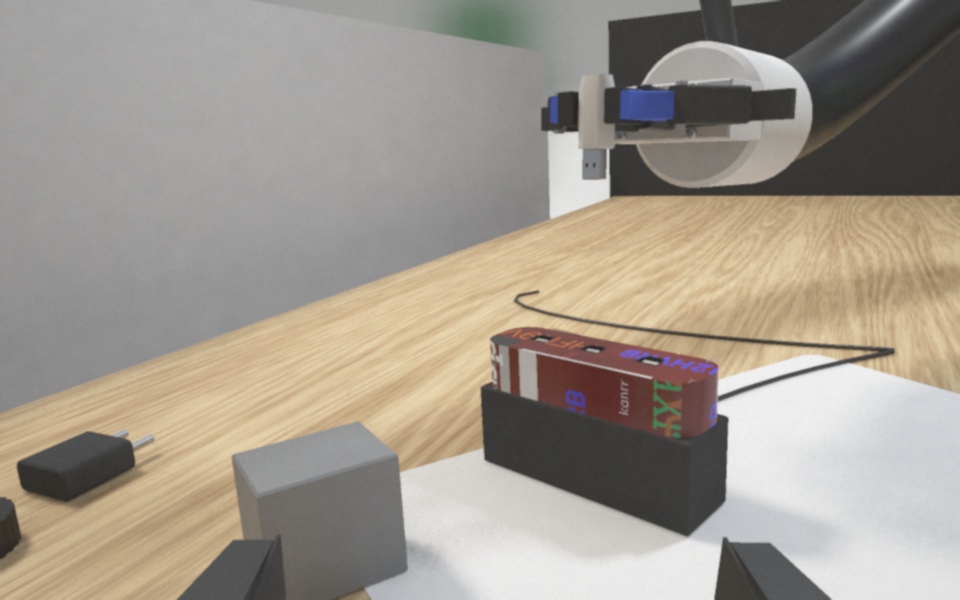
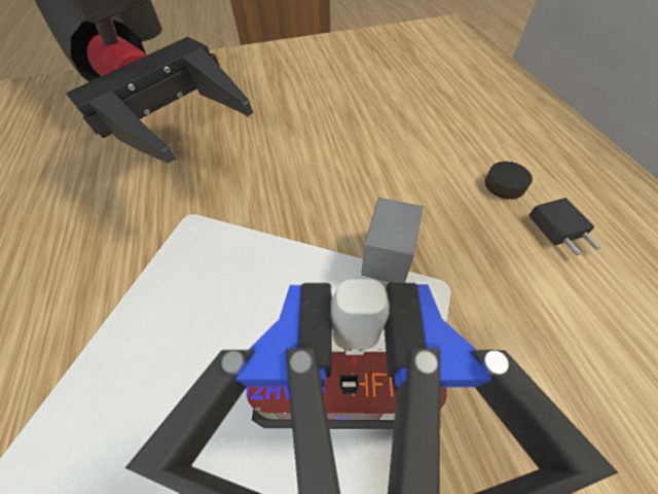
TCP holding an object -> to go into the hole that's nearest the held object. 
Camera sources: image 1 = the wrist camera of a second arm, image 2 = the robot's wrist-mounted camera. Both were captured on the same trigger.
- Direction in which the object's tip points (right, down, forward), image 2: [0.02, 0.52, 0.85]
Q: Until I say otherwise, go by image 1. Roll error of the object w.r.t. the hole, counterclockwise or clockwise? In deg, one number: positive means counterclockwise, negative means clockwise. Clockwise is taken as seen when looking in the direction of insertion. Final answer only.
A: 0
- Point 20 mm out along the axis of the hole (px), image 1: (592, 302)
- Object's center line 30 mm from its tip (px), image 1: (596, 101)
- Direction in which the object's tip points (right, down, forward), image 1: [0.01, 0.98, 0.19]
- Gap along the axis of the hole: 70.2 mm
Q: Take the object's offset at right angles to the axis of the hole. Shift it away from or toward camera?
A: Toward
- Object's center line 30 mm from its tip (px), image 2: (359, 311)
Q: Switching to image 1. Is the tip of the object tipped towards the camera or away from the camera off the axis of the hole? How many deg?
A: Towards, 3°
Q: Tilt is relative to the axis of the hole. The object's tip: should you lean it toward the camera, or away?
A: away
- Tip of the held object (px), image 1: (595, 179)
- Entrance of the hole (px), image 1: (593, 348)
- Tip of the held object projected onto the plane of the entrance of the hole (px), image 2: (349, 389)
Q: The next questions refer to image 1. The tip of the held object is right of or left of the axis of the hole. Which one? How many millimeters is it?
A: Right, 1.6 mm
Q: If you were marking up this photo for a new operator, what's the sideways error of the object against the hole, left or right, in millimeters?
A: Right, 1.6 mm
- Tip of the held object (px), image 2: (354, 343)
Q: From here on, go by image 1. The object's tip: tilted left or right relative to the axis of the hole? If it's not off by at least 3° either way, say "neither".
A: neither
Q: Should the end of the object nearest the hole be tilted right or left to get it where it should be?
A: right
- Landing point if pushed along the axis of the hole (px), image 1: (597, 347)
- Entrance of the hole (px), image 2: (349, 384)
